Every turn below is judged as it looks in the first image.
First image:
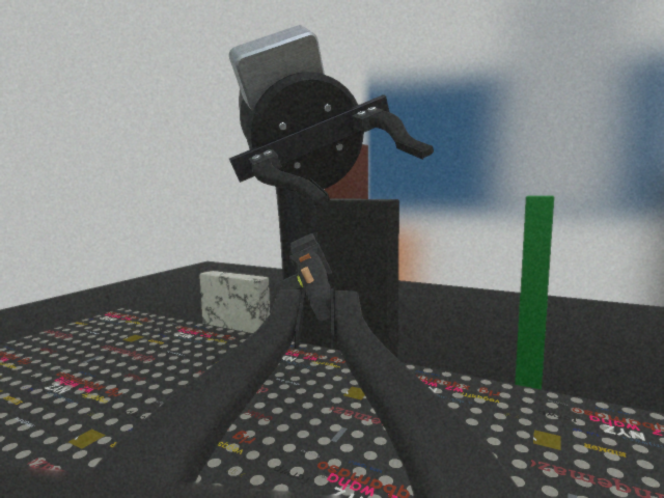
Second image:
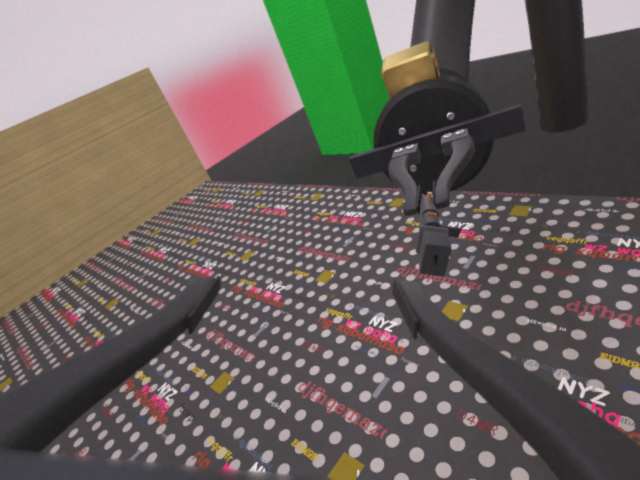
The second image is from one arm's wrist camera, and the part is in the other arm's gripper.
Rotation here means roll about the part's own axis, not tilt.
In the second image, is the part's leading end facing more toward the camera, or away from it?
Toward
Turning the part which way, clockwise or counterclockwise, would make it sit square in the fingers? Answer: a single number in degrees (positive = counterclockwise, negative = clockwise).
-26
